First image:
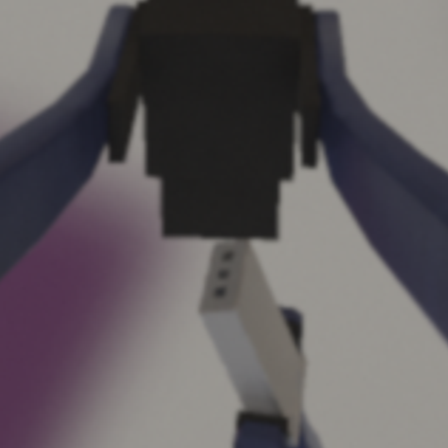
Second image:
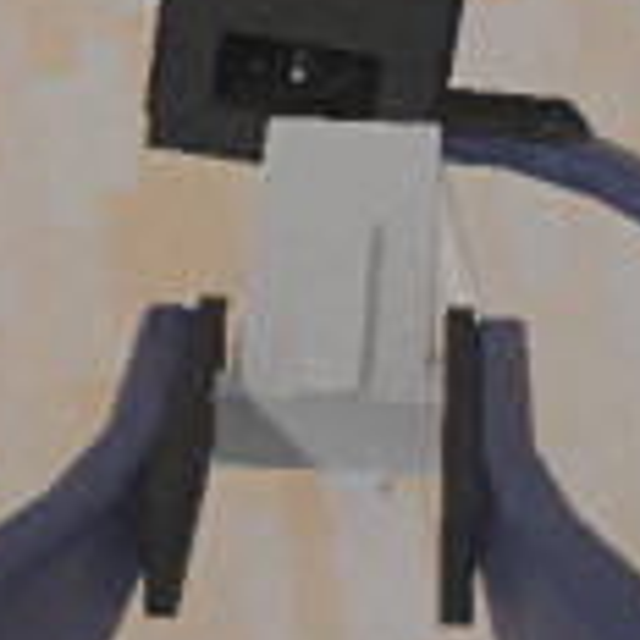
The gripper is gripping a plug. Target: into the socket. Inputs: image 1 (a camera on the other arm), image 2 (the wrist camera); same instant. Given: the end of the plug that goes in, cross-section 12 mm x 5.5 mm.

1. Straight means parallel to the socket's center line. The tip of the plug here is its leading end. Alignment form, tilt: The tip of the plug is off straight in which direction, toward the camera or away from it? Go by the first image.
The tip is off straight by 2.8° away from the camera.
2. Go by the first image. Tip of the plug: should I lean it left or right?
Right.
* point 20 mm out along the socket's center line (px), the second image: (275, 172)
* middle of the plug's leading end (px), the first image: (223, 273)
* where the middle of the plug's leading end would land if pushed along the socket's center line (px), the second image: (362, 95)
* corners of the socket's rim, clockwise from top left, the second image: (219, 28), (385, 56), (372, 131), (207, 104)
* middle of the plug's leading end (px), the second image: (355, 149)
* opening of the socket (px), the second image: (296, 80)
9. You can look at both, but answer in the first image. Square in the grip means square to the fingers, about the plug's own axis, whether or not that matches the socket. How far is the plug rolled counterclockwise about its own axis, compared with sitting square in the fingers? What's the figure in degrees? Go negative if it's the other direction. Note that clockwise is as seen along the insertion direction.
+0.1
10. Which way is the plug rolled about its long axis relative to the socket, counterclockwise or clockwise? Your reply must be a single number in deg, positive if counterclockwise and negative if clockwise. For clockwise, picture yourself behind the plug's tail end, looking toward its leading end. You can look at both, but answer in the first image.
+7.4
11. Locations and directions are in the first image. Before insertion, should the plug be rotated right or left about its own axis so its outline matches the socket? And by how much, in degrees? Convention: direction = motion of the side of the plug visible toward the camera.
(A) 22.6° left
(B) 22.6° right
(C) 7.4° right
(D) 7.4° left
C
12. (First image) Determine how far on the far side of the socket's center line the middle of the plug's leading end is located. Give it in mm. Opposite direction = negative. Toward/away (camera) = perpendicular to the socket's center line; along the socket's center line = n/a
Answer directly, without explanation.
-5
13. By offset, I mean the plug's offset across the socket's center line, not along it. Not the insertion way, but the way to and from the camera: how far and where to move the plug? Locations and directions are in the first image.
5 mm farther from the camera
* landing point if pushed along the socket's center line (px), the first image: (224, 208)
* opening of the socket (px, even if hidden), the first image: (224, 179)
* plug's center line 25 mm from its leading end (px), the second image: (330, 405)
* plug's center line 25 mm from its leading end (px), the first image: (277, 393)
